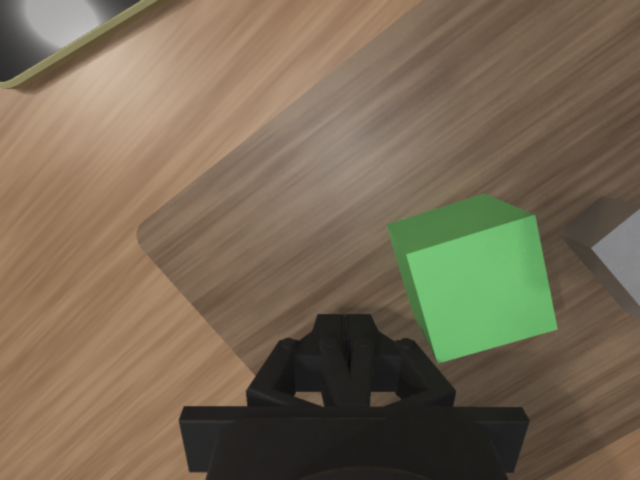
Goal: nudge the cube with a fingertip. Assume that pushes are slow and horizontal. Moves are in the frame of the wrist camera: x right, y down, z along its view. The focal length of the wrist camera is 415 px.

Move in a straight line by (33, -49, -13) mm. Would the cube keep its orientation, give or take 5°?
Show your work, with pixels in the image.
The push goes from (343, 331) to (432, 212).
In the image, it goes mostly up.
The center of mass is at (462, 271). Projected to the push's height, it's at (457, 266).
The push's line passes left of the center of mass.
Pushing up, left of the center of mass, turns it clockwise.
Answer: No.
